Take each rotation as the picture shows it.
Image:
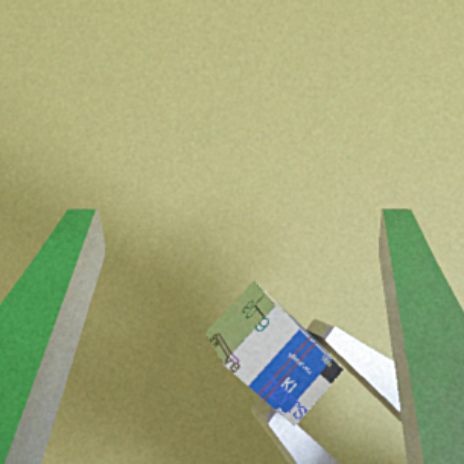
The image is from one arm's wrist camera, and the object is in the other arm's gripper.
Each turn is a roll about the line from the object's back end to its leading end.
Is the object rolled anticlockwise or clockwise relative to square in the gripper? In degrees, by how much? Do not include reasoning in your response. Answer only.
13° clockwise
